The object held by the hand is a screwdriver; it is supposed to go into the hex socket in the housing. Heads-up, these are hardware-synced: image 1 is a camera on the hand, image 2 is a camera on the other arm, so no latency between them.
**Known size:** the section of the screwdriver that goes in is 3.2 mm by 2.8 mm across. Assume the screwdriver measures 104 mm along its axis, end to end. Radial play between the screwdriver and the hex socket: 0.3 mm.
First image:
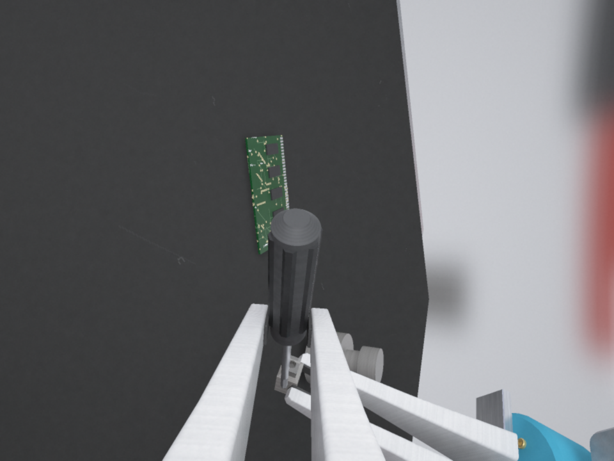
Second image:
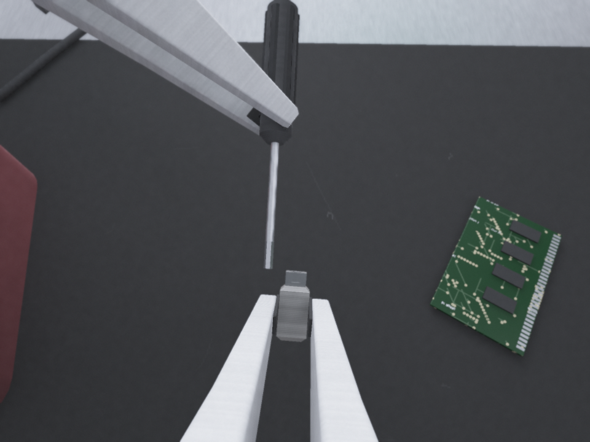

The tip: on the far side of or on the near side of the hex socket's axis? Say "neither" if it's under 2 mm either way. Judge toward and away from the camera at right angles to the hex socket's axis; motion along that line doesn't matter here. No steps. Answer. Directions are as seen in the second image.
neither
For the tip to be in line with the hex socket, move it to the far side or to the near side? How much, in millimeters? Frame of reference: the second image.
near side, 0.5 mm
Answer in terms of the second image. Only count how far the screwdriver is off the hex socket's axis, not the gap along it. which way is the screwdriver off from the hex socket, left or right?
left
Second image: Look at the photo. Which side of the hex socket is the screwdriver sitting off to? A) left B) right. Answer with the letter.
A
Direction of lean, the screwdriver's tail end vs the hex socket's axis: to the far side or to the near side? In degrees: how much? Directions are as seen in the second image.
far side, 3.1 degrees
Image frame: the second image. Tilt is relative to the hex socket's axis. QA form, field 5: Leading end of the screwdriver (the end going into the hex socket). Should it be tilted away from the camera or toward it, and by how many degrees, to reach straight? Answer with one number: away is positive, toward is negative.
3.1°
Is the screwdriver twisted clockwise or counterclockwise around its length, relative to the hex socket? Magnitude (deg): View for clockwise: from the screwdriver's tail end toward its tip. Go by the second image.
Hard to tell from this view: probably between 13.0 degrees clockwise and 20.0 degrees counterclockwise. A closer look or another angle would help.
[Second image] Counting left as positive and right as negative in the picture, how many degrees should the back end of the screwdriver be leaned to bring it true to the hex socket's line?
-1.6°
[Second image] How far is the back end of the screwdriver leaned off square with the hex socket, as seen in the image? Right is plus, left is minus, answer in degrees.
-1.6°
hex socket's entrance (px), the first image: (292, 363)
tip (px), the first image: (284, 385)
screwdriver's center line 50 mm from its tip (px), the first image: (288, 329)
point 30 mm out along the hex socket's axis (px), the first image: (299, 331)
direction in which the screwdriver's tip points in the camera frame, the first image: [-0.07, 0.67, 0.74]
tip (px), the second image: (268, 268)
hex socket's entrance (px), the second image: (296, 271)
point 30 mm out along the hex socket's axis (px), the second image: (302, 190)
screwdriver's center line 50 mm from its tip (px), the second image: (275, 136)
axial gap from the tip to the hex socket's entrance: 0.2 mm
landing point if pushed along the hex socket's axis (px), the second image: (268, 269)
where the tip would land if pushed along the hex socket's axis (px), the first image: (284, 385)
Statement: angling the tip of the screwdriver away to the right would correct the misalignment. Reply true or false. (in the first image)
false
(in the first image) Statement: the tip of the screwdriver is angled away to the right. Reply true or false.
true
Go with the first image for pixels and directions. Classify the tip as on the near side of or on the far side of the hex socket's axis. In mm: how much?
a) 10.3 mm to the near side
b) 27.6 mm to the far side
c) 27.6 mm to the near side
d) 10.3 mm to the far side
a
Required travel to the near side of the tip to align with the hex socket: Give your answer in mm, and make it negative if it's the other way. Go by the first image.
-10.3
